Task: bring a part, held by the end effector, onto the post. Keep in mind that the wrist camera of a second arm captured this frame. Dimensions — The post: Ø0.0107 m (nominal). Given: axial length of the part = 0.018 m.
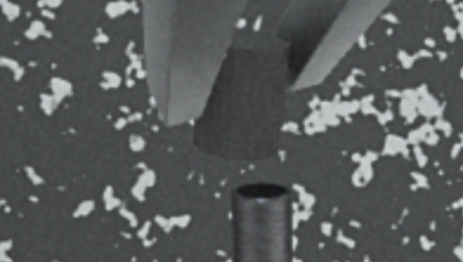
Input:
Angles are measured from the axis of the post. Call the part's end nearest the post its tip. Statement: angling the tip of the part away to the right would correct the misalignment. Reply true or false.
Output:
true
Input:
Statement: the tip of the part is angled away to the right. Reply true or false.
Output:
false
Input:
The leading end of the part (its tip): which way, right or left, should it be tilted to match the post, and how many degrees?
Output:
Right, 5°
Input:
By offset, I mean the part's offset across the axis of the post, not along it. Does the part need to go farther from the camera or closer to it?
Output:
Closer to the camera, by 4.3 mm.
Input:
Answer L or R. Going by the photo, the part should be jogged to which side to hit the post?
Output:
R
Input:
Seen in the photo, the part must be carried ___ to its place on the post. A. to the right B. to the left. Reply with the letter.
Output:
A
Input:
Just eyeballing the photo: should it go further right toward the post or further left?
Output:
It should go further right.
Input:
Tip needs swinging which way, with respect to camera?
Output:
Toward the camera.
